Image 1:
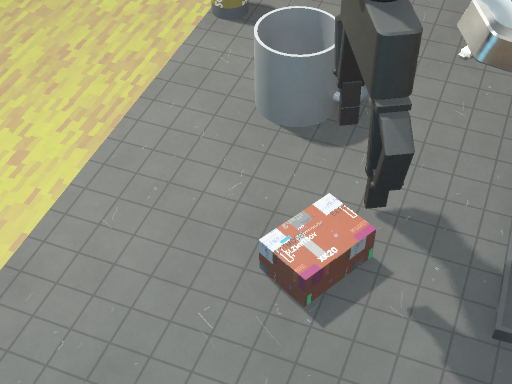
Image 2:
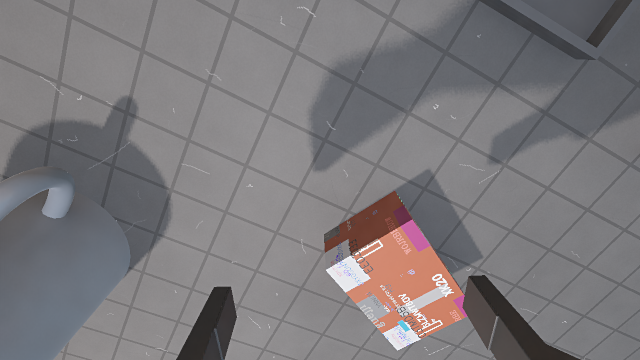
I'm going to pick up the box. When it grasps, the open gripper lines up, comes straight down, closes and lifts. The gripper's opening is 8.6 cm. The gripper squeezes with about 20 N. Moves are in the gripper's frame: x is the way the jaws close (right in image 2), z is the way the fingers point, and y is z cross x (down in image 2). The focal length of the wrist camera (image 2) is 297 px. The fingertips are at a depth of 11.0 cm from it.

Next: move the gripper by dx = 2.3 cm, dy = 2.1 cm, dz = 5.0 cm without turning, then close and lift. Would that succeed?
Yes.
